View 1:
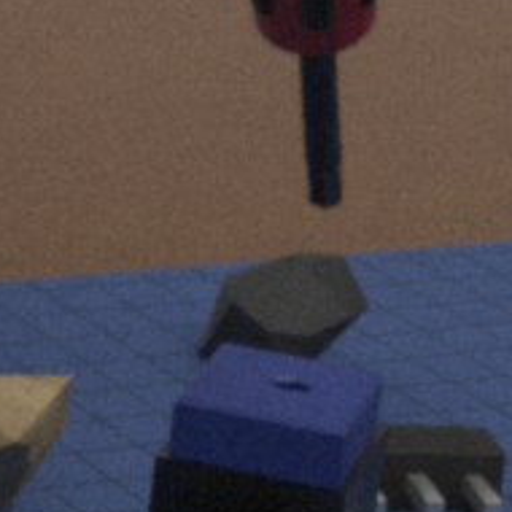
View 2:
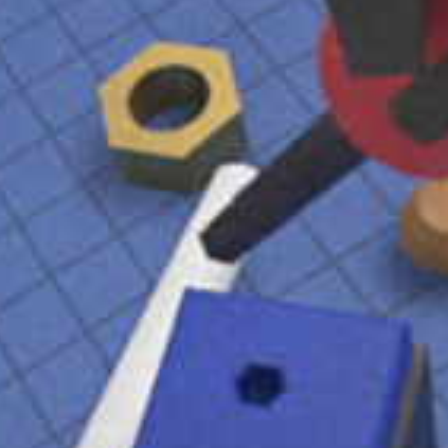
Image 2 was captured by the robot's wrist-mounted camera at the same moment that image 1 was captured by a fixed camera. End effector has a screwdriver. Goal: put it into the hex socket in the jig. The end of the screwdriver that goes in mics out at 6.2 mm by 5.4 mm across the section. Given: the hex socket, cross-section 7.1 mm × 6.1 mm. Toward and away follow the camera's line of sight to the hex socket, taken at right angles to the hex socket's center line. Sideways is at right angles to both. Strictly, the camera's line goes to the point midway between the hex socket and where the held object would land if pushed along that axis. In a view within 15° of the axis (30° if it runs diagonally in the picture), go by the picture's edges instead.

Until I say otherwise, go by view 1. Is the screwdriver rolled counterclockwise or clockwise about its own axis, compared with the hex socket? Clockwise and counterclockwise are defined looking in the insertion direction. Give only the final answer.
Counterclockwise
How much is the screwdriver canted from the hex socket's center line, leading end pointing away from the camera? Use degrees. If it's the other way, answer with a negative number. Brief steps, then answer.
If it were straight, the screwdriver would be seen about 74° from end-on
It's seen about 41° from end-on
Its back end leans 74 - 41 = 33° closer to the camera, so its leading end points farther from the camera
=> 33
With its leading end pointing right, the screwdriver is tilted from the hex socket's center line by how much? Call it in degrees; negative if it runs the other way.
7
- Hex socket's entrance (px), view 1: [291, 383]
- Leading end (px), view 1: [325, 197]
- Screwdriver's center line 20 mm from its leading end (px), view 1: [321, 117]
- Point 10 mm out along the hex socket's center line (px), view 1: [299, 327]
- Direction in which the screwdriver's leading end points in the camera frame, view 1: [0.06, 0.71, 0.71]
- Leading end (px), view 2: [220, 242]
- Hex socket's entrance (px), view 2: [259, 382]
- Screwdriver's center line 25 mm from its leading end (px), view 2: [314, 161]
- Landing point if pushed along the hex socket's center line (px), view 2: [262, 372]
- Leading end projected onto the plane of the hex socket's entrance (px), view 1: [300, 385]
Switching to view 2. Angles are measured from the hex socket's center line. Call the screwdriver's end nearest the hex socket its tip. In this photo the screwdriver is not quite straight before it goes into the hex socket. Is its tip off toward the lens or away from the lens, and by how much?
Away from the lens, 21°
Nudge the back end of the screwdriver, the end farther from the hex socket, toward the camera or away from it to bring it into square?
Away from it
